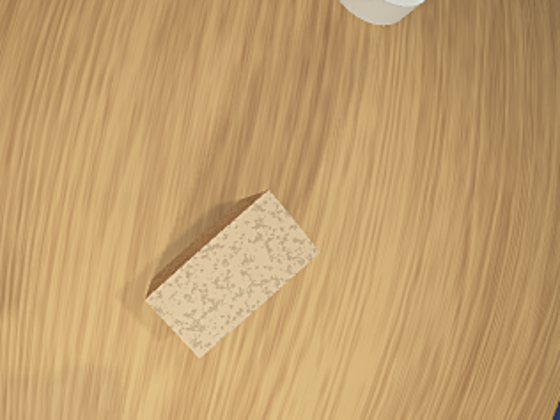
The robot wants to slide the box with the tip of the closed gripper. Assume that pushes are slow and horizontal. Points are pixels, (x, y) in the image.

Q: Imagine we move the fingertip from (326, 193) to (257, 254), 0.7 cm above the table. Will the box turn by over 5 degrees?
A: Yes.
